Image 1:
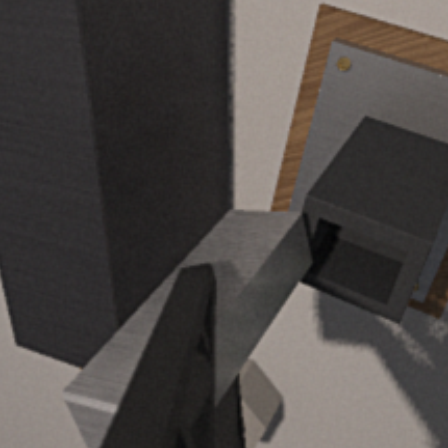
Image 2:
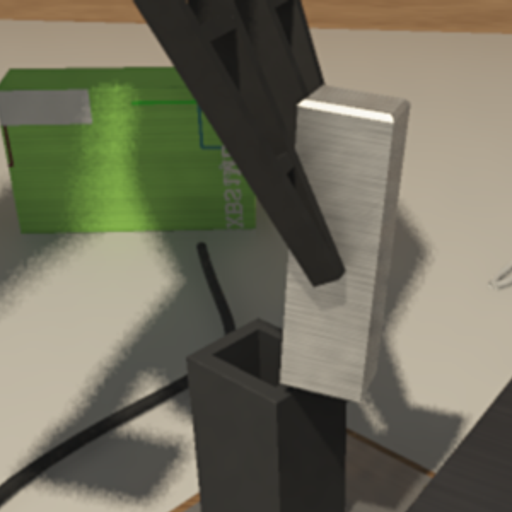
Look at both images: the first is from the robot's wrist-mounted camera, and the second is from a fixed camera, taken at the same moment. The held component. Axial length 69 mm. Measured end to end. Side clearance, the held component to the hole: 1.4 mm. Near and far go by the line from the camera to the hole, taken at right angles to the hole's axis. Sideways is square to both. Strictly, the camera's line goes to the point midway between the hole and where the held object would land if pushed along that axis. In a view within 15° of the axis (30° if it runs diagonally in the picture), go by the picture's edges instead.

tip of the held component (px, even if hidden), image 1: (272,233)
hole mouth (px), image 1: (353,261)
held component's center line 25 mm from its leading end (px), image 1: (227,290)
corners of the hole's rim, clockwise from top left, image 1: (318,217), (408,251), (386,305), (303,270)
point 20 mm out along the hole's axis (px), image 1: (329,307)
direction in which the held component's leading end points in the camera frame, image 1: [0.47, -0.51, 0.73]
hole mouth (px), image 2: (266,356)
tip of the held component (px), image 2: (328,380)
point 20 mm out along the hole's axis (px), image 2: (263,288)
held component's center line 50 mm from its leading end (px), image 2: (347,188)
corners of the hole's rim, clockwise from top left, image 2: (211,354), (258,328), (322,358), (275,387)
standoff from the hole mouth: 2.0 mm
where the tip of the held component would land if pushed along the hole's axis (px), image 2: (328,387)
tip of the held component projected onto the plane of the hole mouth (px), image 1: (275,229)
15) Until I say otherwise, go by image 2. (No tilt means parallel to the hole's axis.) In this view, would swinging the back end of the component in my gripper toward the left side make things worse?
No
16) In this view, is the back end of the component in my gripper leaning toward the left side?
No
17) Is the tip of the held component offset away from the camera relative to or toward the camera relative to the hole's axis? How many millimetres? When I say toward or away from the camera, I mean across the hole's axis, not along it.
toward, 14.8 mm
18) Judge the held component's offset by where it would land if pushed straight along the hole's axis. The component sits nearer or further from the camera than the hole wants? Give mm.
Nearer, 14.8 mm.
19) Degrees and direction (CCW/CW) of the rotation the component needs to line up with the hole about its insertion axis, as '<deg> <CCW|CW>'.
23 CW
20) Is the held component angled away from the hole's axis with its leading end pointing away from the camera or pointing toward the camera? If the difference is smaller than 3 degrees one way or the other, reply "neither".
neither
